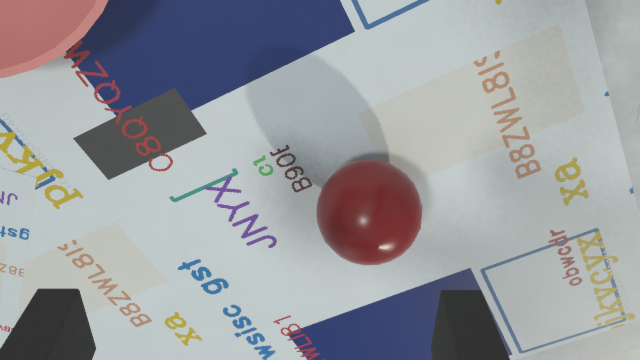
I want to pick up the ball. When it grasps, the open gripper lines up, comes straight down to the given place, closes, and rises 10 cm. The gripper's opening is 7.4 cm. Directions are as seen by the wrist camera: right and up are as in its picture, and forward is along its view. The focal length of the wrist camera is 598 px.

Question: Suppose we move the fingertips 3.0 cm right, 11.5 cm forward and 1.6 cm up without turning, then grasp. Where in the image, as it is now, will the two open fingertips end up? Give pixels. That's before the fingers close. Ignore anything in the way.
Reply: (271, 215) and (454, 216)

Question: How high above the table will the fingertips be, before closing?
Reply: 2.6 cm

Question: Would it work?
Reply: Yes.

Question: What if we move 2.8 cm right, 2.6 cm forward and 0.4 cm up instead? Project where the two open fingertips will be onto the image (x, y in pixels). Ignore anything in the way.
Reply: (236, 281) and (523, 282)
